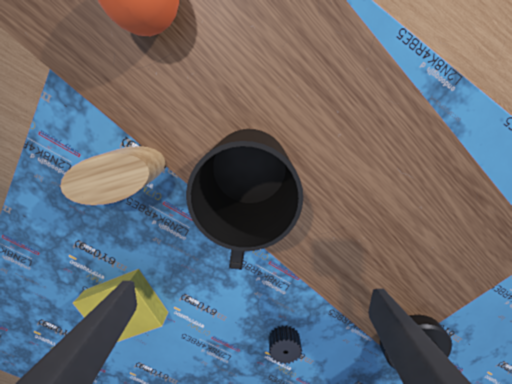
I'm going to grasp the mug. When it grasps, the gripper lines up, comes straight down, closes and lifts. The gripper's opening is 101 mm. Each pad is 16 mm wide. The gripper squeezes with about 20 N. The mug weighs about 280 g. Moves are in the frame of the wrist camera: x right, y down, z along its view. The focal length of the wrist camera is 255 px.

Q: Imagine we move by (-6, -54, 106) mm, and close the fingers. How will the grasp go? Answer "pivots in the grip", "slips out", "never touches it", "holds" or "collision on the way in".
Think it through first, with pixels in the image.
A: Open fingertips: (188, 180) and (307, 184)
Their height above the table: 74 mm
Way in: clear.
The fingers overlap it by 29 mm from their tips.
Width at the pads: 87 mm
Once gripped, the pads press on it head-on.
Weight: about 280 g
Center of mass: (247, 184), 11 mm horizontally from the middle of where it's gripped
The pads can hold that.
Answer: holds
